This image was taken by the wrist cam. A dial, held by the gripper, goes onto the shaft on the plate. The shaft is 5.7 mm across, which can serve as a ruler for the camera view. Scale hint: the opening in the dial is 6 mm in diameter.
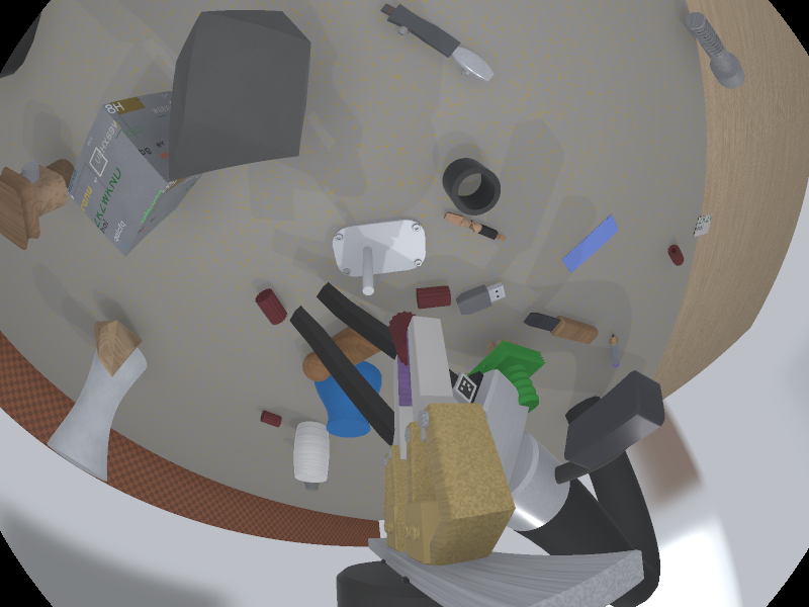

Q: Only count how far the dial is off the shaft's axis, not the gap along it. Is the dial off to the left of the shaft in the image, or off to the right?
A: It's off to the right.
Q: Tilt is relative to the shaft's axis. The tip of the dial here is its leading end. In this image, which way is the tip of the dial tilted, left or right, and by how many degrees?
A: Left, 6.9 degrees
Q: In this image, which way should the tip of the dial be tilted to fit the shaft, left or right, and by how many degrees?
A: Right, 6.9 degrees
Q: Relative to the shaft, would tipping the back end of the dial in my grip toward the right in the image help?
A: No
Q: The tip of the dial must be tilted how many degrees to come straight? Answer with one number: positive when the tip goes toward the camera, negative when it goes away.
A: +12.1°
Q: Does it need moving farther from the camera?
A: No.
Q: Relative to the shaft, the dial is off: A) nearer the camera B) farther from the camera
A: B
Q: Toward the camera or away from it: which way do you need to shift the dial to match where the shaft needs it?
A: Toward
